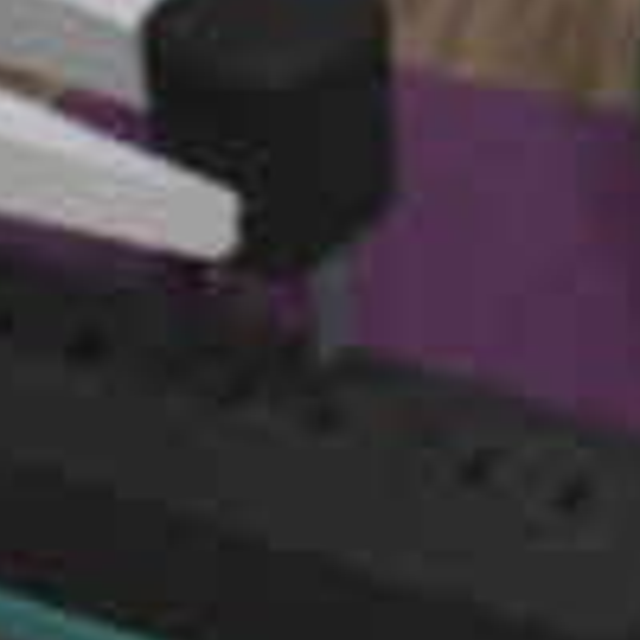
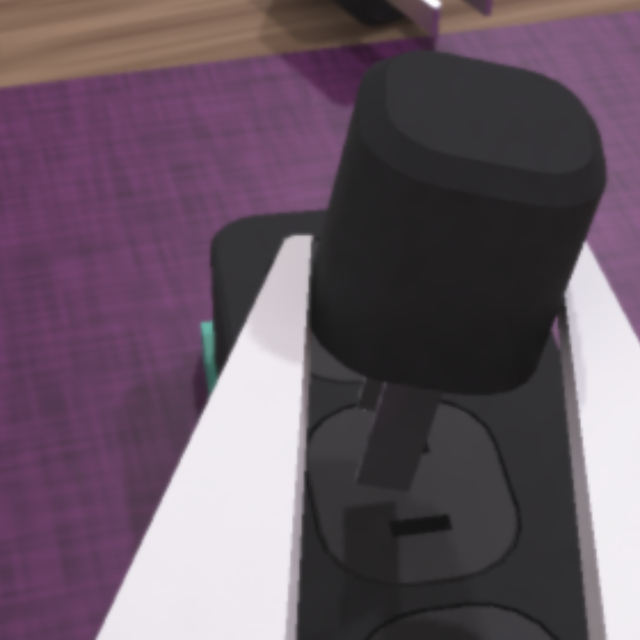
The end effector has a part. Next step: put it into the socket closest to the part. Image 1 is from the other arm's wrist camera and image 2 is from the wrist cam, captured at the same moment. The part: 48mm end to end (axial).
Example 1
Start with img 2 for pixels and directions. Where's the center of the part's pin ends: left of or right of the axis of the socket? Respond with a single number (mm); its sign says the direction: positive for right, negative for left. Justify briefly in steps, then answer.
Tip at (381, 447), socket at (410, 486)
Gap along the axis ≈ 7.7 mm
Pushed straight in, it lands at (379, 491)
Its miss has a component of 30.4 px left
Scale that way ≈ 8.25 px/mm
Offset = 30.4 / 8.25 = 3.7 mm
Answer: -3.7
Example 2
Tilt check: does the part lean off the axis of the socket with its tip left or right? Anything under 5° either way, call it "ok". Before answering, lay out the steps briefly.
Tip at (381, 447)
30 mm back along its center line: (444, 249)
If it were straight, that would be at (392, 250)
The difference has a component of 51.7 px right
At about 9.36 px/mm, that's 51.7 / 9.36 = 5.5 mm
Its tail end leans asin(5.5 / 30) = 11° that way, so its tip points left
Answer: Left
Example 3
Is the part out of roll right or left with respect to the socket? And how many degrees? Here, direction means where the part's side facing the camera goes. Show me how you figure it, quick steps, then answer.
Across its tip, its midline runs from (355, 442) to (407, 451)
Matched to the socket, that would run from (356, 446) to (407, 447)
So it's rolled about 11° left
Answer: 11° left
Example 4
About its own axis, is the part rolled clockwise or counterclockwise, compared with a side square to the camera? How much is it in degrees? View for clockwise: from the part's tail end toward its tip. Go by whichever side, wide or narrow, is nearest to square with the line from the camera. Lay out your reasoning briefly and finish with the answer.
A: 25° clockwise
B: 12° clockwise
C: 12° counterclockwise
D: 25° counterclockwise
Across its tip, its midline runs from (355, 442) to (407, 451)
Square to the camera, that would run from (356, 438) to (407, 455)
So it's rolled about 12° counterclockwise
Answer: C
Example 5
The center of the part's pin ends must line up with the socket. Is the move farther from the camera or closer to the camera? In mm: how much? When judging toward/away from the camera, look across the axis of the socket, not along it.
1.2 mm farther
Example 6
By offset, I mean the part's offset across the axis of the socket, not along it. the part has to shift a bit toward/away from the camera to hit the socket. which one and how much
away, 1.2 mm
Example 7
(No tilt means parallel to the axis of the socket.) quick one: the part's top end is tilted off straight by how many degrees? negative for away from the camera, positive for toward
-3°
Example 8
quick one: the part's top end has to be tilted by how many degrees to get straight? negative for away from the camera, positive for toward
+3°
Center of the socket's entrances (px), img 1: (277, 405)
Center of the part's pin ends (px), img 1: (291, 337)
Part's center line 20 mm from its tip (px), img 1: (280, 205)
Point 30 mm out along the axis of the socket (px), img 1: (281, 185)
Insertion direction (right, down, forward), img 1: [-0.08, 0.85, 0.53]
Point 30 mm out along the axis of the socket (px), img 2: (423, 300)
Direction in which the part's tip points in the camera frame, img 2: [-0.24, 0.76, 0.60]
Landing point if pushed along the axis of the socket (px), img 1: (290, 391)
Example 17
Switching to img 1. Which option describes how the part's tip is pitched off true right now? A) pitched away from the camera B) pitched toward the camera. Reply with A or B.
A
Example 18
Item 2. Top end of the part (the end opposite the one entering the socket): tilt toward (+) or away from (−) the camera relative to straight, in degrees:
10°
